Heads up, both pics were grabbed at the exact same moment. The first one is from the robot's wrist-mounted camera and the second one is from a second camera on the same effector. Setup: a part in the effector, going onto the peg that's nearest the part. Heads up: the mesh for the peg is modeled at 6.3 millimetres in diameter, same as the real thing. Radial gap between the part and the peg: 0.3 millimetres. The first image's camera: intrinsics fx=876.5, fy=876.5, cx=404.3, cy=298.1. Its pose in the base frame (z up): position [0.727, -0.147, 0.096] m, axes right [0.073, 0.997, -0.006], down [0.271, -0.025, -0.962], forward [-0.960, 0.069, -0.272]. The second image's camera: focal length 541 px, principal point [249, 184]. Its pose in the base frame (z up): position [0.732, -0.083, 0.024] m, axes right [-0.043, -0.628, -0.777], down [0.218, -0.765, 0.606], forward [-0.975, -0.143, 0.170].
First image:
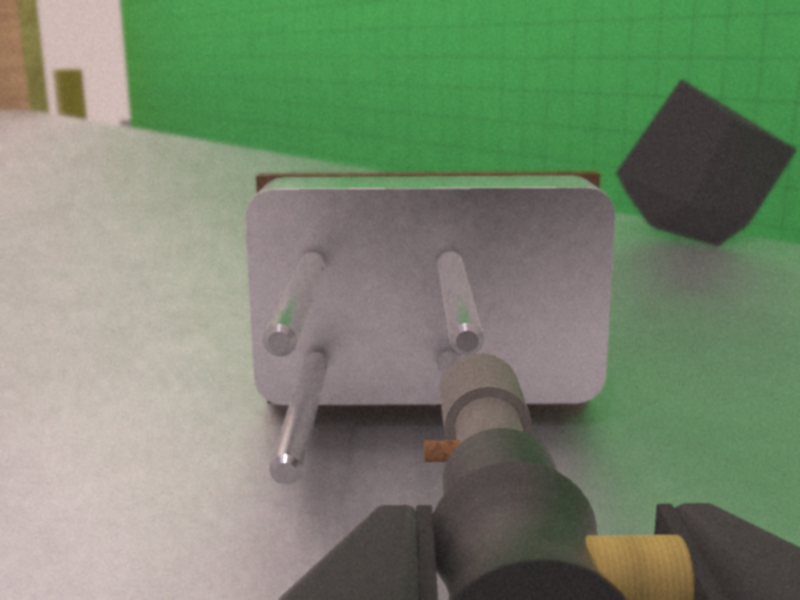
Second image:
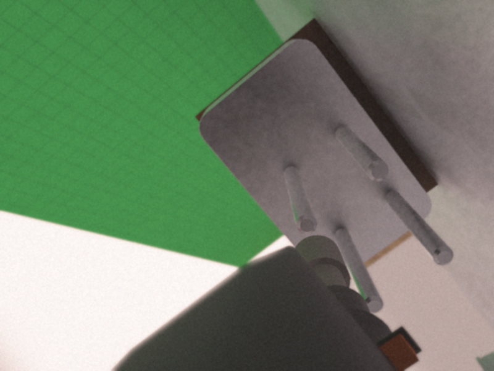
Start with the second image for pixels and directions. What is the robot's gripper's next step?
It's lined up and straight, so push it straight on.
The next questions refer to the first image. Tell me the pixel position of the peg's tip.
[467, 341]
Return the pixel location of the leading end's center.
[479, 389]
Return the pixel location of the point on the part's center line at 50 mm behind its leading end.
[521, 577]
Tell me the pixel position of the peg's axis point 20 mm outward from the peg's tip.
[476, 381]
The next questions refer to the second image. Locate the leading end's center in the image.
[316, 257]
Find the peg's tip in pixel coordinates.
[307, 225]
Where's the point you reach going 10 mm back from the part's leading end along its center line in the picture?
[321, 274]
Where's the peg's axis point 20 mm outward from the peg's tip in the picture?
[315, 252]
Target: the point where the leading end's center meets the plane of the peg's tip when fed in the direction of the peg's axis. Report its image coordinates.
[306, 225]
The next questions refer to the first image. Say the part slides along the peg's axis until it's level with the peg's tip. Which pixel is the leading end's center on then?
[468, 341]
